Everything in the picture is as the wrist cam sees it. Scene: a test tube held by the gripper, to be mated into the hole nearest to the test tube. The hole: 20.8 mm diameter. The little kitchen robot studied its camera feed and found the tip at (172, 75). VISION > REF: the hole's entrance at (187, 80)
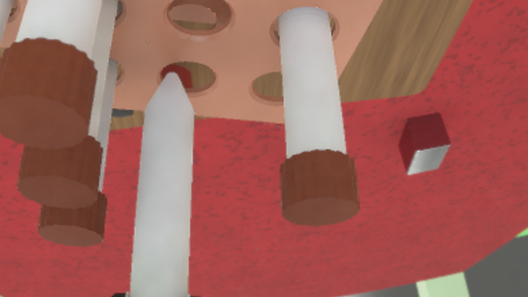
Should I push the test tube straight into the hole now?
No. Move the test tube 5.7 mm right and 6.6 mm away from the camera. Then push it straight in.

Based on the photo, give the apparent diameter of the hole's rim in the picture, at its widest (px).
56 px

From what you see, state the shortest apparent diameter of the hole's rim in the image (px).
32 px

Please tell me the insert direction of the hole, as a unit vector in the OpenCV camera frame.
[0.02, -0.88, 0.47]

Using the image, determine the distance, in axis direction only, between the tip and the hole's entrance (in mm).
3.1 mm

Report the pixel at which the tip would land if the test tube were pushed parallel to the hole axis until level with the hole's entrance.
(172, 68)

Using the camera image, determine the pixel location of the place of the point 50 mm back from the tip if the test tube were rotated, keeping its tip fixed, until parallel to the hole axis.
(163, 205)
